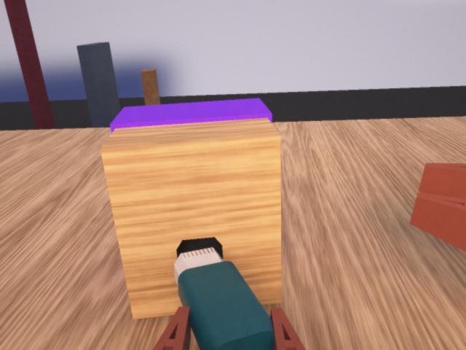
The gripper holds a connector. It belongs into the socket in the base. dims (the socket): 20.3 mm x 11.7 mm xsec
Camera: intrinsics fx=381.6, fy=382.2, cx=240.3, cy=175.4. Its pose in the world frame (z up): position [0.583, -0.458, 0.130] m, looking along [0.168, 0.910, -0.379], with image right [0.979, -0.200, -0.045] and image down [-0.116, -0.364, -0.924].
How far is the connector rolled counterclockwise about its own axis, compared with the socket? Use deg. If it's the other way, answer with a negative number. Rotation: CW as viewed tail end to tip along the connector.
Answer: -4

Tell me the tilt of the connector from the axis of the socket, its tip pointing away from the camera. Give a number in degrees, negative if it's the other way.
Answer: 1

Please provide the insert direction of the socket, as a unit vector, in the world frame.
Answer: [0.09, 1.00, 0.00]

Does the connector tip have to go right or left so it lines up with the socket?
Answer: Right

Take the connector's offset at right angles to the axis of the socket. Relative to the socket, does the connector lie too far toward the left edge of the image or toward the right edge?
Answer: It lies too far toward the left edge.

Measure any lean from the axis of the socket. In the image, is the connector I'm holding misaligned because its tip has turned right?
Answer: No

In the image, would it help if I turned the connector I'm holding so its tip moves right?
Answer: Yes

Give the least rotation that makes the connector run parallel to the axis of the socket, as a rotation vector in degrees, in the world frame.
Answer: [0, 0, -16]

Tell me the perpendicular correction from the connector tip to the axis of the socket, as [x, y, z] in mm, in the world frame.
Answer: [1.2, -0.1, 0.0]

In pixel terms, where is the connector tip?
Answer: (197, 261)

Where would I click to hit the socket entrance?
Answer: (199, 249)

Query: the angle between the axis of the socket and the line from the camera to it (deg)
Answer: 33

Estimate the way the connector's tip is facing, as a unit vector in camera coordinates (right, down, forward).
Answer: [-0.38, -0.33, 0.86]

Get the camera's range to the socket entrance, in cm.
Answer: 17.3 cm

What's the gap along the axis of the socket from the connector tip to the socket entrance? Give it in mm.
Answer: 9 mm

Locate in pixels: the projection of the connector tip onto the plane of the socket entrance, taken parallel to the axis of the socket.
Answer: (196, 250)
